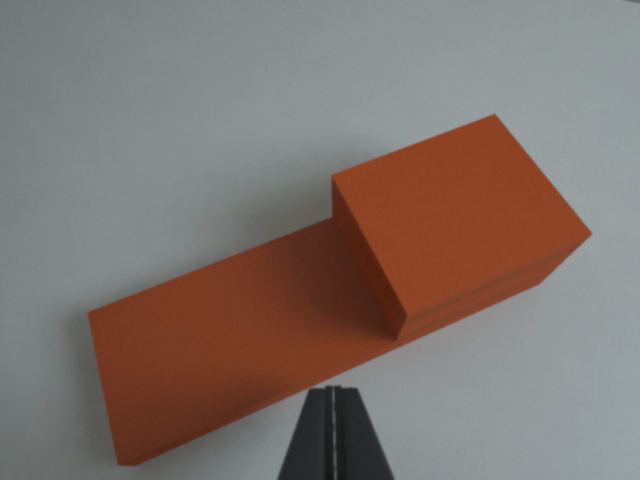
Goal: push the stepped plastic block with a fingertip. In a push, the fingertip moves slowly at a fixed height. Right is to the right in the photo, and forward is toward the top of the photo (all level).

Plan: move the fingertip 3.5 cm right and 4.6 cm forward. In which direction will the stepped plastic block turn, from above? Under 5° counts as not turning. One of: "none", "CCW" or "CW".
CCW
